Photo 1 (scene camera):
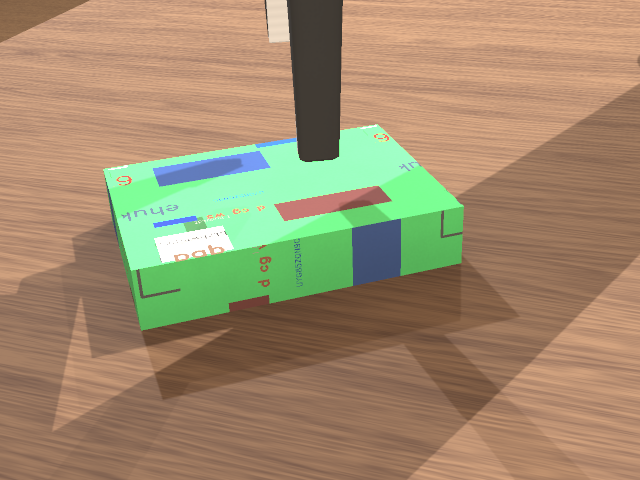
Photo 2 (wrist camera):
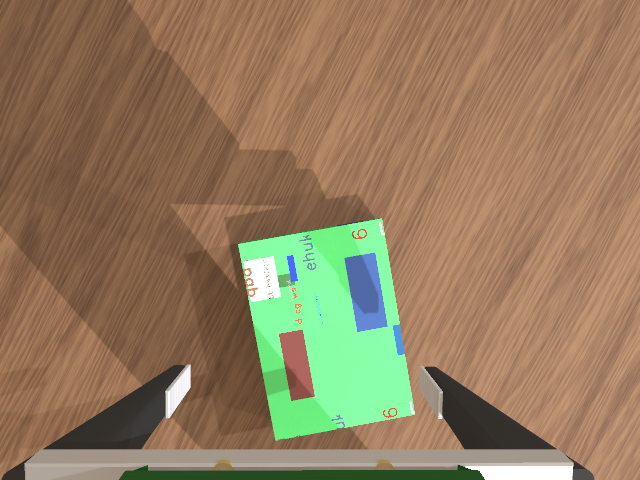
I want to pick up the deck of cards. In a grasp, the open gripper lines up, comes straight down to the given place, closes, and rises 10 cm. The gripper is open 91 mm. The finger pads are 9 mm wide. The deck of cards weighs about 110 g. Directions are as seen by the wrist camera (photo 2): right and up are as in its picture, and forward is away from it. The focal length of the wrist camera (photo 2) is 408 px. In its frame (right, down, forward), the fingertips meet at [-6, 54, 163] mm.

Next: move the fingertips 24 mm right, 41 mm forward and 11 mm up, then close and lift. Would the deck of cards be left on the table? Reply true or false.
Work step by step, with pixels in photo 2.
Open fingertips: [264, 325] and [446, 327]
Their height above the table: 14 mm
Way in: a finger hits the deck of cards at [262, 337].
Answer: true
